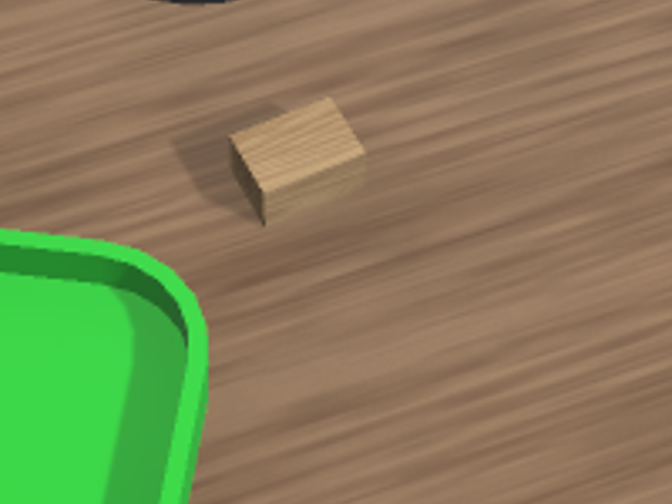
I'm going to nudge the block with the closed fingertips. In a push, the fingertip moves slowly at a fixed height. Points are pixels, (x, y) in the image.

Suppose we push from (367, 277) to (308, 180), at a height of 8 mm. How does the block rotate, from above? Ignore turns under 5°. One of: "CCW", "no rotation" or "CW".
no rotation

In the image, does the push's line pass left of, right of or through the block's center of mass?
Through it

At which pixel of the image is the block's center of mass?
(297, 161)

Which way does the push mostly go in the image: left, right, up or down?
up
